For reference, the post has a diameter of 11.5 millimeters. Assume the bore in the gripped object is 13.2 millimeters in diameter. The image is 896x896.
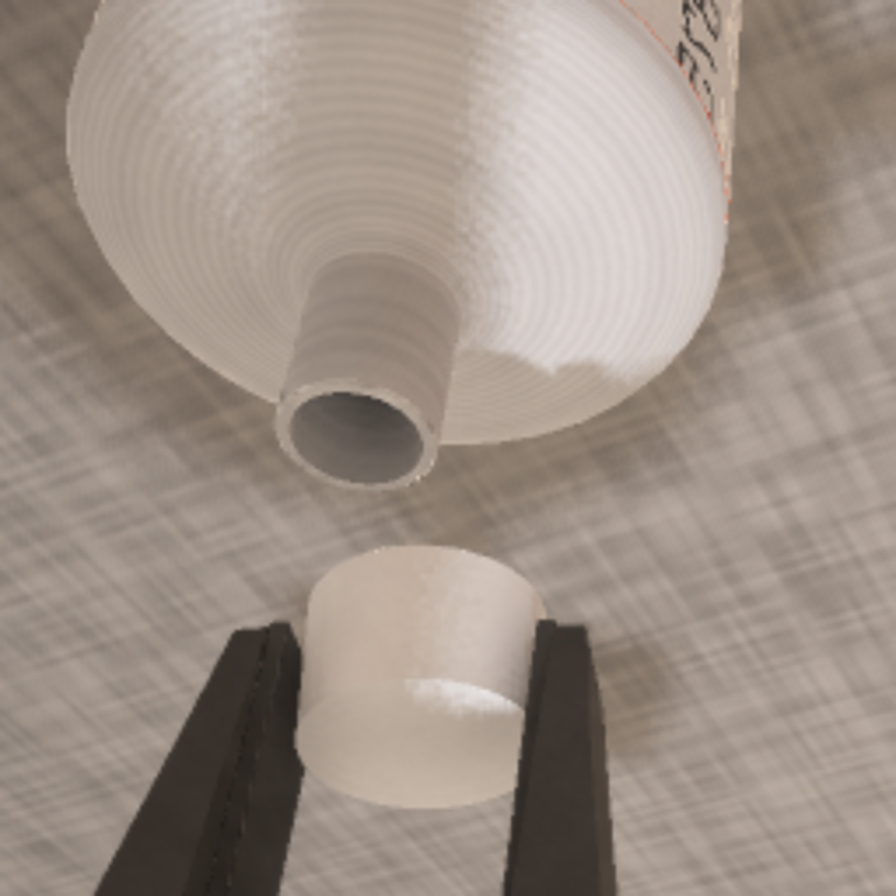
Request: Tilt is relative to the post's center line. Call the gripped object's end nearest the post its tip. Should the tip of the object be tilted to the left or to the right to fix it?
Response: The tip should be tilted to the right.

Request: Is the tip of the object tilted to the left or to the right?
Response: The tip is tilted to the left.

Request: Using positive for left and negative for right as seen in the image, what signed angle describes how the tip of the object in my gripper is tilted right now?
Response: 5°

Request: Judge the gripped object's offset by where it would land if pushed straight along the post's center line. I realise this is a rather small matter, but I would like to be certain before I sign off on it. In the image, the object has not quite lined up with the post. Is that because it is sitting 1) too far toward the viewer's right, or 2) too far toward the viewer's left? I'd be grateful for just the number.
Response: 1

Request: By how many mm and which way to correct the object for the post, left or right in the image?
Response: 7.2 mm left

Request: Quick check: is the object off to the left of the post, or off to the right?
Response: It's off to the right.

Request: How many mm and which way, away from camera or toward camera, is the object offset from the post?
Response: 4.9 mm away from the camera.
